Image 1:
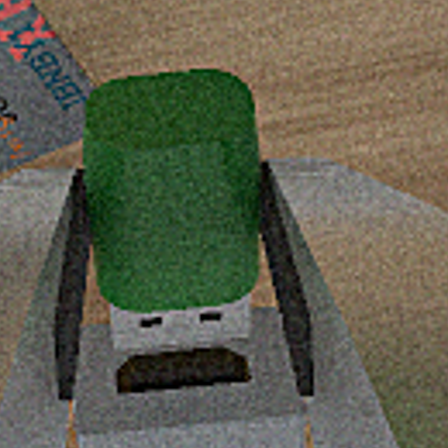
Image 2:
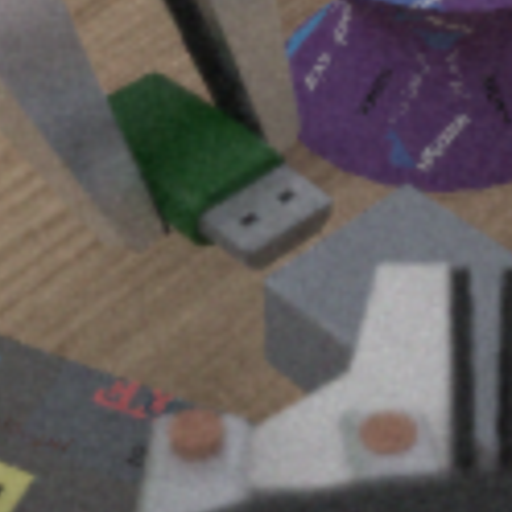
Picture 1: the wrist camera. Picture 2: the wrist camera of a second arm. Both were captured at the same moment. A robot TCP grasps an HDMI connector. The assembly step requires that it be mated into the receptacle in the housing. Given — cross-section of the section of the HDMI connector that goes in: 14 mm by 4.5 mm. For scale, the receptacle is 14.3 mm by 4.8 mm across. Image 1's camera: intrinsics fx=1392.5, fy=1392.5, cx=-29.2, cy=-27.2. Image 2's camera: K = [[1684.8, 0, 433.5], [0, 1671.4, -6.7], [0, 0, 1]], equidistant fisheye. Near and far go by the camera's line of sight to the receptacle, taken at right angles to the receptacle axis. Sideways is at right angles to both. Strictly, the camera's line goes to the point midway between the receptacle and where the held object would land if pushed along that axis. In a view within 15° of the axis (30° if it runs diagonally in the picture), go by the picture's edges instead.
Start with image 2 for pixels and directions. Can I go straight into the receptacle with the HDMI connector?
Yes. It's lined up and straight, so guide it straight in.
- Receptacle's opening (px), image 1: (181,369)
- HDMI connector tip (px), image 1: (178,326)
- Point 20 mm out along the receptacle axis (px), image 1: (173,247)
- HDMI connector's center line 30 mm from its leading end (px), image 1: (169,124)
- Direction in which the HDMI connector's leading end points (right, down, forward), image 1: [0.12, 0.77, 0.62]
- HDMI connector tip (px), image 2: (291,239)
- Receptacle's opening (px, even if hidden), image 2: (335,271)
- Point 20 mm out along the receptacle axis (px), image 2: (222,189)
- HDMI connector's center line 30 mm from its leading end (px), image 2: (135,121)
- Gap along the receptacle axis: 8 mm
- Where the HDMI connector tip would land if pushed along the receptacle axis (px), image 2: (335,270)
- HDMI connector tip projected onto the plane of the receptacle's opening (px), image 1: (181,369)
